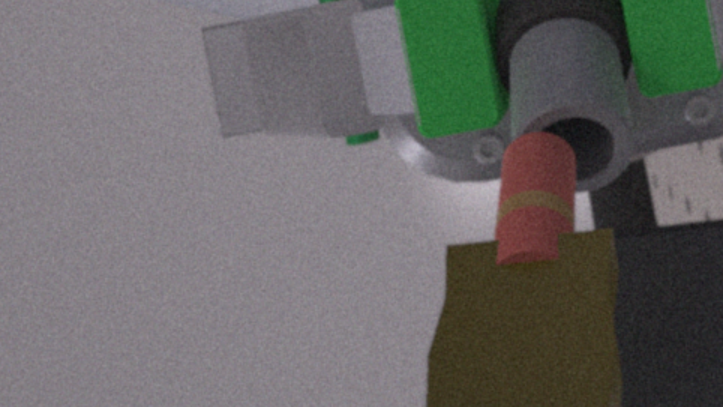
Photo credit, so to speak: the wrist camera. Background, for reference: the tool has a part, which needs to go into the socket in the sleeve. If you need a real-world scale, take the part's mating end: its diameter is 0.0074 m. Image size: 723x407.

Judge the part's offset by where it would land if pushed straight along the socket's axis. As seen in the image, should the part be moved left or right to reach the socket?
Right
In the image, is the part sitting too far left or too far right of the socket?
Left
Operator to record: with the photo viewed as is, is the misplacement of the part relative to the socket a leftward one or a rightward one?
Leftward
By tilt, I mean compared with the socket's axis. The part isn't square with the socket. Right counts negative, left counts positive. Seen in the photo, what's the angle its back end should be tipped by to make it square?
-5°
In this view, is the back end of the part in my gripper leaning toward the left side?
Yes
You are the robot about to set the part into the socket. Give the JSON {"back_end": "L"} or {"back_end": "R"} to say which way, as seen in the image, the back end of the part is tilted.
{"back_end": "L"}
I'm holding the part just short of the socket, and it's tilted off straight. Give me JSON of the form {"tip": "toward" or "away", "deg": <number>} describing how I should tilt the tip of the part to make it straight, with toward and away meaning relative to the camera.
{"tip": "toward", "deg": 3}
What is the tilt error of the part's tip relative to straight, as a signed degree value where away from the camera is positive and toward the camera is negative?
+3°
